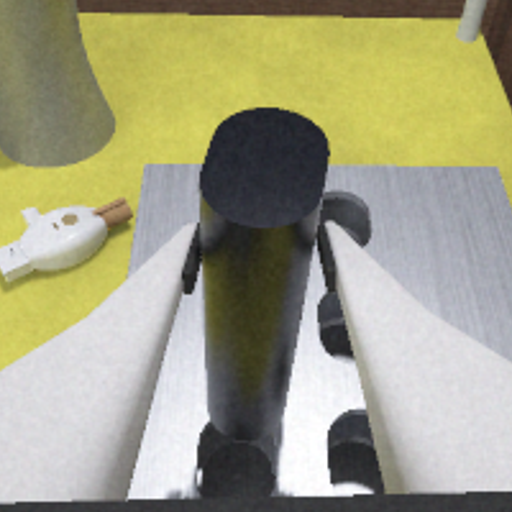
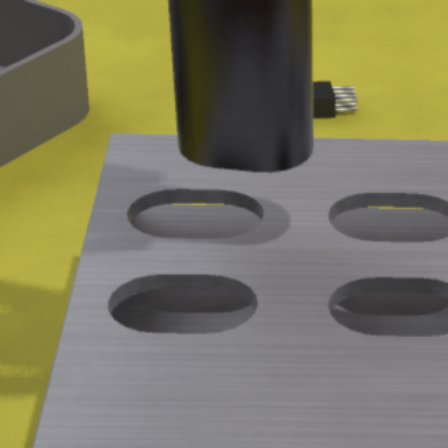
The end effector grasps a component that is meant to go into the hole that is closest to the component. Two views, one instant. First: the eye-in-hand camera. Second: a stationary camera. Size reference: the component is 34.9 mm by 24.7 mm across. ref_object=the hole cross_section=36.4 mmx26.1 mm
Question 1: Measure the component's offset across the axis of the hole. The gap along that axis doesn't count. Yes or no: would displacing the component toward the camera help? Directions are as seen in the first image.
Yes

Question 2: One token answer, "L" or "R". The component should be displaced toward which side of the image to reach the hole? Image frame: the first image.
L

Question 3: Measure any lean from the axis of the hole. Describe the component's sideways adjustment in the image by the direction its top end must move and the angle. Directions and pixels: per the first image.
Left, 2°

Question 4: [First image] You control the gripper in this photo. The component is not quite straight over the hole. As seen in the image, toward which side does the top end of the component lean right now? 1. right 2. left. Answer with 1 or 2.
1

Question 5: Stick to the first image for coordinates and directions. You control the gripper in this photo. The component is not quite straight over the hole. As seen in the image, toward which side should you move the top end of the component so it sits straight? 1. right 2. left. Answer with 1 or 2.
2

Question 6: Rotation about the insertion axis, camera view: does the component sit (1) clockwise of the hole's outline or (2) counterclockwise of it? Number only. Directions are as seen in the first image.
1

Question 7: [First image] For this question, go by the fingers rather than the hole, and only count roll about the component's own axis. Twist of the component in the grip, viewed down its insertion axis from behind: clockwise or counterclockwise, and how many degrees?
Clockwise 10°

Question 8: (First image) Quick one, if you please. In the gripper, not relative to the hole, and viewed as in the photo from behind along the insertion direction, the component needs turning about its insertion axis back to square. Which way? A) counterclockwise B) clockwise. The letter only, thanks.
A
